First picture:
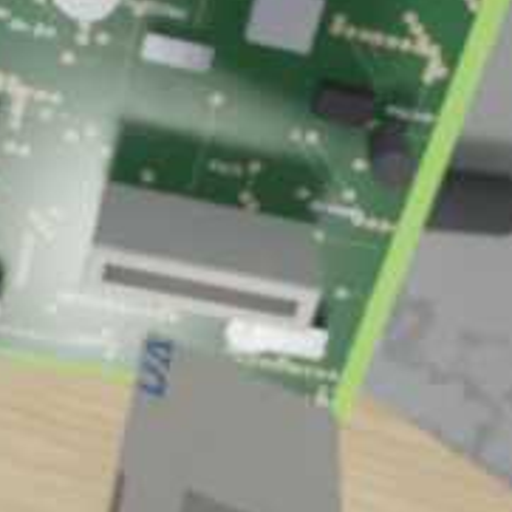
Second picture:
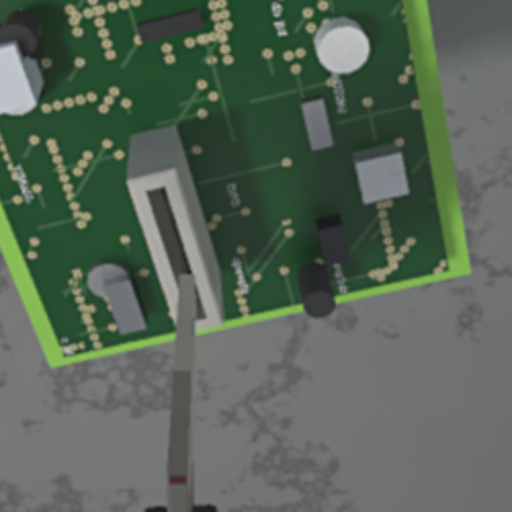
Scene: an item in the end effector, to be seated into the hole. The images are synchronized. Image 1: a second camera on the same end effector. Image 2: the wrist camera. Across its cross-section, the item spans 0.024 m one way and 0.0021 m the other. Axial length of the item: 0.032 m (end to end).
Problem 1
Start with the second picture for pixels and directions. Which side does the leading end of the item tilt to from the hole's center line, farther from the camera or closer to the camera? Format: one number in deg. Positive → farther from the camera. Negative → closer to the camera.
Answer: +2
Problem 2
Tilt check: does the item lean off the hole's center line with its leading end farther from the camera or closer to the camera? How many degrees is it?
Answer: 2° farther
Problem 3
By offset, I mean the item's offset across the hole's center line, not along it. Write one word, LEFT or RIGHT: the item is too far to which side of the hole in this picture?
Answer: RIGHT
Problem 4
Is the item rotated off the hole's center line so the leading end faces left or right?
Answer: Right
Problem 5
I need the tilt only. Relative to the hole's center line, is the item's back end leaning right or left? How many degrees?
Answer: 3° left
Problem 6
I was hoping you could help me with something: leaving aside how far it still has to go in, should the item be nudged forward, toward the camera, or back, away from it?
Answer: forward
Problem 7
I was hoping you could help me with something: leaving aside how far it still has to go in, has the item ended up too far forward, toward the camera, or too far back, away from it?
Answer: back
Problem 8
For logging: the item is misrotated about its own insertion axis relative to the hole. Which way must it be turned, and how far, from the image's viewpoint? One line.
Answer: counterclockwise 14 degrees
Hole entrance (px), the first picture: (201,291)
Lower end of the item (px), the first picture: (241,376)
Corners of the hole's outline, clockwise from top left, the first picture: (104,262), (300,301), (294,319), (100,281)
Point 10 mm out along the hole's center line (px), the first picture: (198,347)
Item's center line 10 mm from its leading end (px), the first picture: (236,448)
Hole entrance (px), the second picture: (177,257)
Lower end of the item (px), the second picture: (188,347)
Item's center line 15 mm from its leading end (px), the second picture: (184,433)
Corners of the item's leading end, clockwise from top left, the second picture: (179,273), (195,273), (196,415), (181,415)
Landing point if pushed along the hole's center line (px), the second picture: (186,283)
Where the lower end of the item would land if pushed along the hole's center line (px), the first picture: (241,298)
